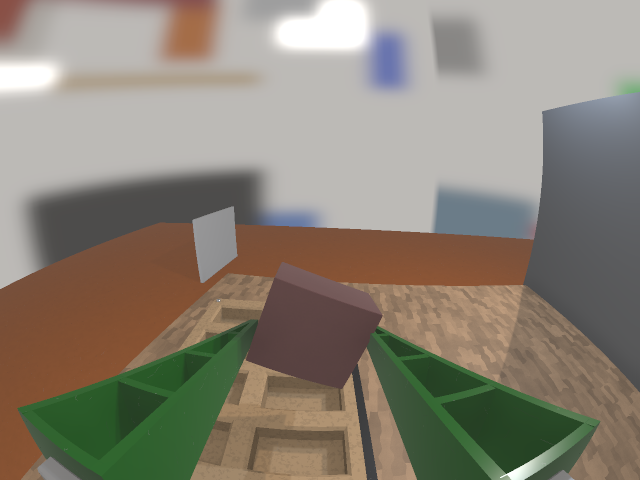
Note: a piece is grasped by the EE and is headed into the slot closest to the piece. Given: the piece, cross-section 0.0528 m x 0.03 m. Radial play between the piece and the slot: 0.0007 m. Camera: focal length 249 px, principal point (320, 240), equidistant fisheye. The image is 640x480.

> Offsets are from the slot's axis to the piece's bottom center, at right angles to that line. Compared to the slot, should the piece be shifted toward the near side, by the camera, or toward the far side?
Toward the far side, 11 mm.

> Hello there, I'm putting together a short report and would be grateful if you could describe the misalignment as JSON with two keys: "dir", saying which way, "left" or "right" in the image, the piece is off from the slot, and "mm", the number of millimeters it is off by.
{"dir": "left", "mm": 3}

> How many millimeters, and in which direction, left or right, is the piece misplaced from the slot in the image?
3 mm, left

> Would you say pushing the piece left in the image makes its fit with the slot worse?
Yes

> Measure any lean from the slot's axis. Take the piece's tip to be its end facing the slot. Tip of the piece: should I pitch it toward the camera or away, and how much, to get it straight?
Away, 6.1°

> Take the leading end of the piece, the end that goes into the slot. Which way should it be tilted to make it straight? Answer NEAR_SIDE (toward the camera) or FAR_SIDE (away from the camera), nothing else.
FAR_SIDE

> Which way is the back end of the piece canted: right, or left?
It's canted right.

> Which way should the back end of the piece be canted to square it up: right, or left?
It should be canted left.

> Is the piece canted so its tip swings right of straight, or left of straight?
Left
